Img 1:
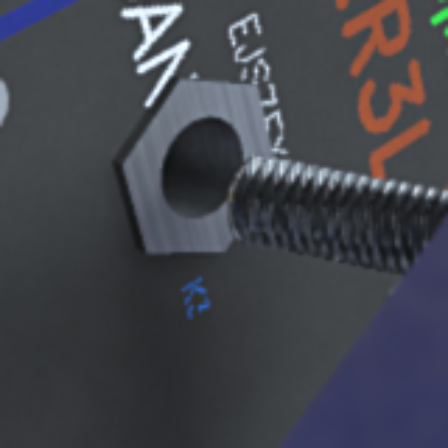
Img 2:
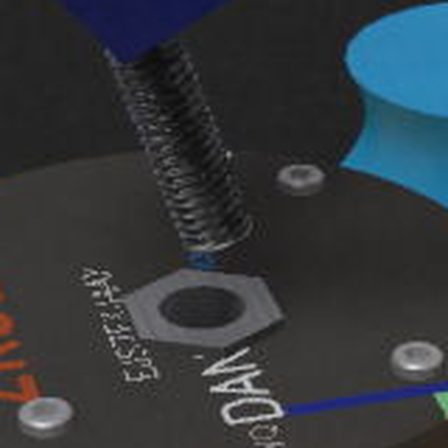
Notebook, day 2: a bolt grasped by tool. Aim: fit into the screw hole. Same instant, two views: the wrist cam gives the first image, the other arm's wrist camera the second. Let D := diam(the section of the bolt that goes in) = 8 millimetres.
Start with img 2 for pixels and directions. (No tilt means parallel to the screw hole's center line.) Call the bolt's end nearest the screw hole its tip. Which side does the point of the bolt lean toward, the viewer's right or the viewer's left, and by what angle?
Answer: The viewer's right, 18.4°

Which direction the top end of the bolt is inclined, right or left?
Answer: It is inclined to the left.

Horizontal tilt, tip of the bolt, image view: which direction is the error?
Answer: Right

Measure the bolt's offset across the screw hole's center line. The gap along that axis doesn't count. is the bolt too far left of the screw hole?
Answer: no

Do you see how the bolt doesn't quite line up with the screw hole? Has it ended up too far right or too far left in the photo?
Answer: It's ended up too far right.
